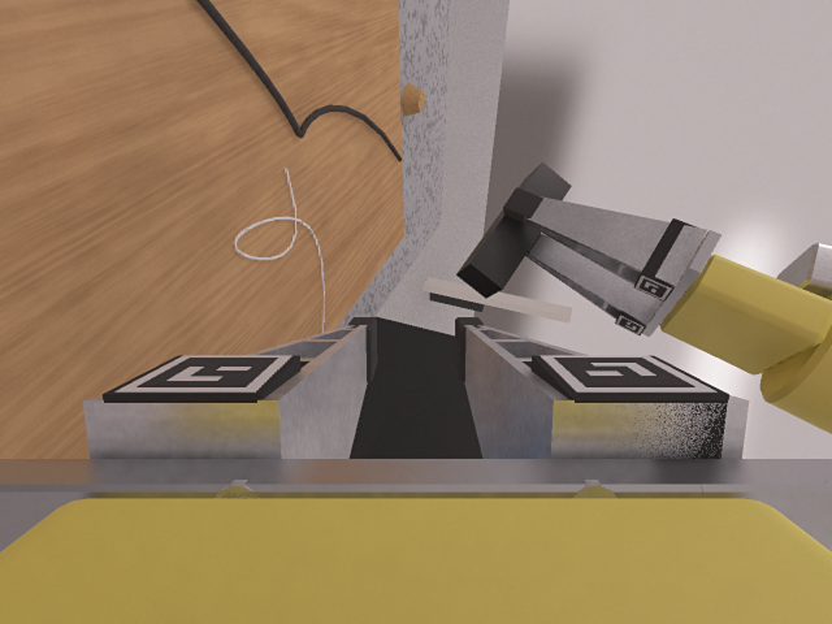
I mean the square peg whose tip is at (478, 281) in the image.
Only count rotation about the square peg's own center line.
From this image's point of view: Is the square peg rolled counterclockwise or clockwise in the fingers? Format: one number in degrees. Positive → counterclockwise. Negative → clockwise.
-28

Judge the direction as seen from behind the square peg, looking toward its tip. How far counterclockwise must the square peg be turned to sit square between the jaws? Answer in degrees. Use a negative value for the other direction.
-28

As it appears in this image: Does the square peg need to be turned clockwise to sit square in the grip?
No

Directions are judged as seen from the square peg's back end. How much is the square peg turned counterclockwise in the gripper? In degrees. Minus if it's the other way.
28
